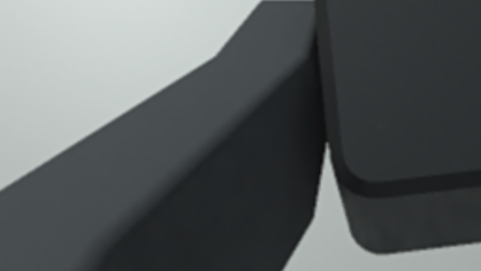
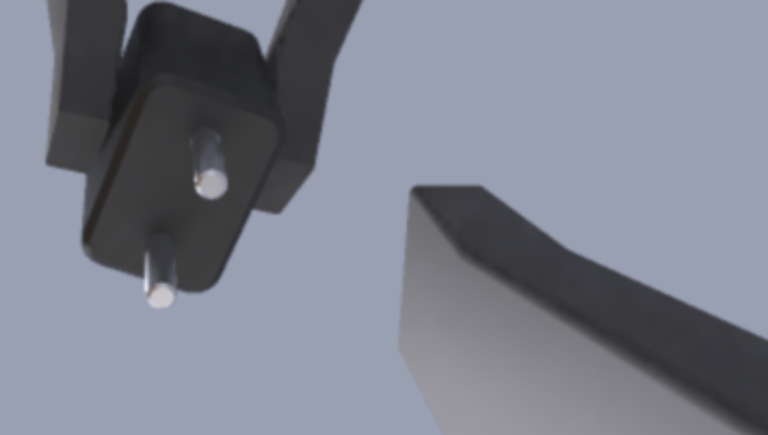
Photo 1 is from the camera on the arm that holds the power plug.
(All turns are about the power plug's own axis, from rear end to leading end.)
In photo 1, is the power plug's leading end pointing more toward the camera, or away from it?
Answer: Away
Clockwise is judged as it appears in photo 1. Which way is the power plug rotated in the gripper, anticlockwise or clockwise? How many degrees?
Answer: Anticlockwise, 7 degrees
